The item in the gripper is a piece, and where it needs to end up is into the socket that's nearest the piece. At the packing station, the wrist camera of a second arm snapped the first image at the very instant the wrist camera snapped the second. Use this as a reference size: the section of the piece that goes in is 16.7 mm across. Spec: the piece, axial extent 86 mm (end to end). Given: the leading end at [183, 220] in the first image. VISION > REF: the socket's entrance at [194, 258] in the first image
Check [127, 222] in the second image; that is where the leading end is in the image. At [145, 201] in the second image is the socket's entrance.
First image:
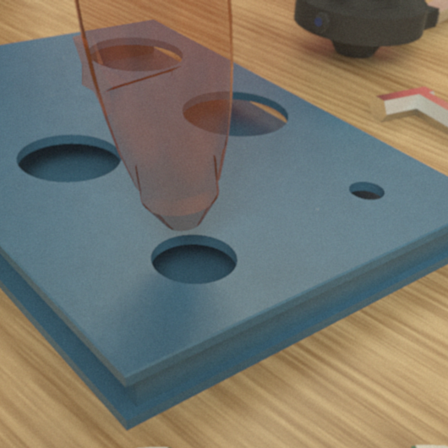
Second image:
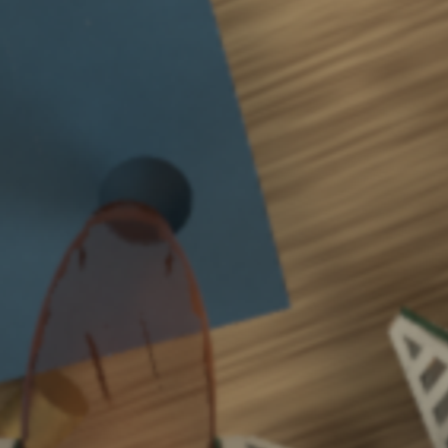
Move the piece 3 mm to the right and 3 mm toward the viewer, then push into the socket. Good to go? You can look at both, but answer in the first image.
No. Swing the piece's rear end 7 degrees to the right, pivoting on its leading end. Then make that move, and slide it straight in.
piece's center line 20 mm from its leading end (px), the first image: [172, 139]
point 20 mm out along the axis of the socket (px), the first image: [197, 179]
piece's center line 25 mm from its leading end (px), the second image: [124, 292]
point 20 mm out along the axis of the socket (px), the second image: [146, 238]
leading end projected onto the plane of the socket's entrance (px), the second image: [127, 208]
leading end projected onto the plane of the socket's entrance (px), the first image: [182, 250]
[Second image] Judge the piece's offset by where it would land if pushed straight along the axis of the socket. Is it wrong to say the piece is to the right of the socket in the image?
Yes
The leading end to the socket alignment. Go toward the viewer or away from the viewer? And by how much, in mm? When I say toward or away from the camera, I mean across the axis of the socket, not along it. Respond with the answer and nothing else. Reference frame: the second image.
1 mm toward
